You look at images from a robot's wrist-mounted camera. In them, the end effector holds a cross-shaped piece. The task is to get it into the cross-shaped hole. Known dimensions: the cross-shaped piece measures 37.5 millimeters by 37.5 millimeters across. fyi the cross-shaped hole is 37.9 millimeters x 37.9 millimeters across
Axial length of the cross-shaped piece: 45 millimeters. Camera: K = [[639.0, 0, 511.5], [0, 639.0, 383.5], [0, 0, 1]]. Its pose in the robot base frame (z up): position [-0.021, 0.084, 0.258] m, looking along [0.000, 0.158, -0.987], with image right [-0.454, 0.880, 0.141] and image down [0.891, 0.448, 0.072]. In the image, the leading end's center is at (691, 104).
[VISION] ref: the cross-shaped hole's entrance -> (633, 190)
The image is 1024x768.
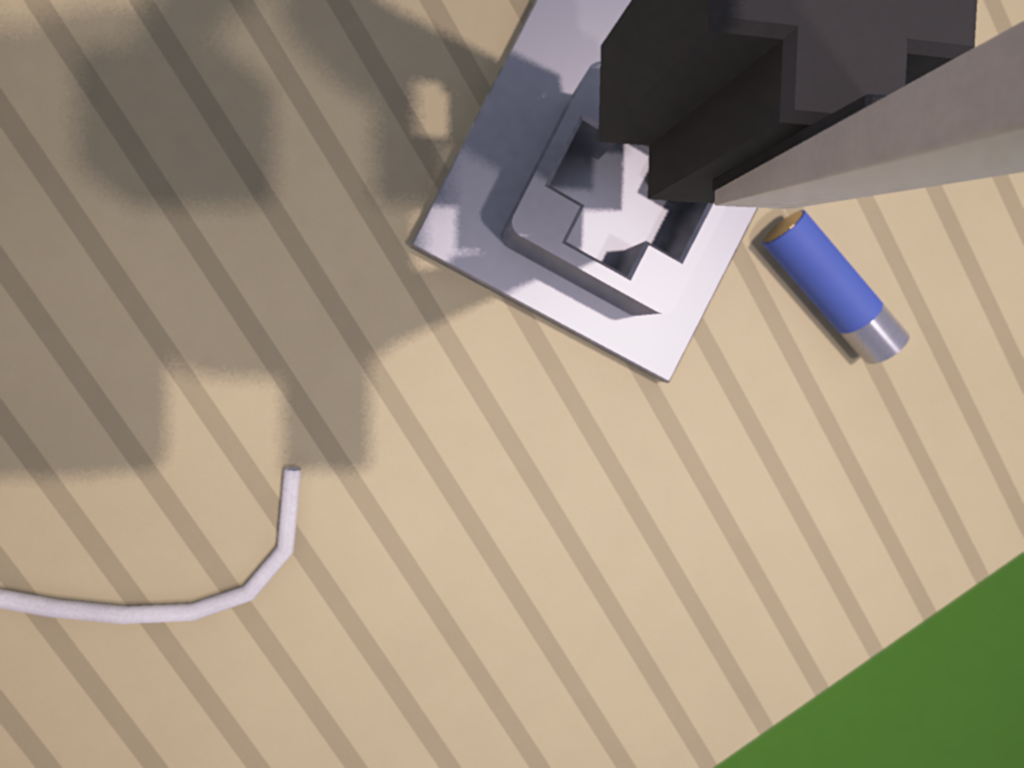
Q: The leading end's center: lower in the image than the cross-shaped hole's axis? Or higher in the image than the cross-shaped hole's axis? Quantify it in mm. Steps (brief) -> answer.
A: Leading end at (691, 104), cross-shaped hole at (633, 190)
Gap along the axis ≈ 34.4 mm
Pushed straight in, it lands at (632, 154)
Its miss has a component of 35.2 px toward the top of the picture
Scale that way ≈ 4.14 px/mm
Offset = 35.2 / 4.14 = 8.5 mm
Answer: 8.5 mm higher
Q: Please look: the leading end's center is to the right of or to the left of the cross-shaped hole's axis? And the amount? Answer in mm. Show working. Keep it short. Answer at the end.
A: Leading end at (691, 104), cross-shaped hole at (633, 190)
Gap along the axis ≈ 34.4 mm
Pushed straight in, it lands at (632, 154)
Its miss has a component of 1.2 px left
Scale that way ≈ 3.91 px/mm
Offset = 1.2 / 3.91 = 0.3 mm
Answer: 0.3 mm left
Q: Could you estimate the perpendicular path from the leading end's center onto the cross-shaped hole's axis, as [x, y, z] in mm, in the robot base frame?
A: [7.4, 4.2, 0.0]
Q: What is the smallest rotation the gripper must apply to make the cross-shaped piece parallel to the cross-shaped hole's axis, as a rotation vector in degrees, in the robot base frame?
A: [1, 2, 0]
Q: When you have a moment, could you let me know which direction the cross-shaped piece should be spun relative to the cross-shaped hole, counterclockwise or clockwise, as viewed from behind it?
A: Clockwise
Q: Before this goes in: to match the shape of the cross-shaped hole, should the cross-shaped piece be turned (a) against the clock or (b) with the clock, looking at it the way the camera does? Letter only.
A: b
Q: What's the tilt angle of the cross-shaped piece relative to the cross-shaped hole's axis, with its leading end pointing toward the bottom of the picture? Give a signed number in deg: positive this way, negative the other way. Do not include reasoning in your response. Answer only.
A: 1
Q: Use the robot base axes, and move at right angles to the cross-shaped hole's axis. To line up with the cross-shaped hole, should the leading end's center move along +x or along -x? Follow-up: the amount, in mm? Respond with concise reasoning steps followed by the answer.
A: Move right ≈ 0.3 mm, along [-0.46, 0.89, 0.00]
Move toward the bottom of the picture ≈ 8.5 mm, along [0.89, 0.46, 0.00]
x: 0.3 × -0.46 + 8.5 × 0.89 = 7.4 mm
Answer: 7.4 mm +x
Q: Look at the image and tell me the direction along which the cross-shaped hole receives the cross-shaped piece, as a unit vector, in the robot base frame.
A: [0.00, 0.00, -1.00]
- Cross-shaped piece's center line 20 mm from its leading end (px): (746, 59)
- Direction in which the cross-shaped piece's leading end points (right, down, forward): [-0.18, -0.06, 0.98]
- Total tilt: 2°
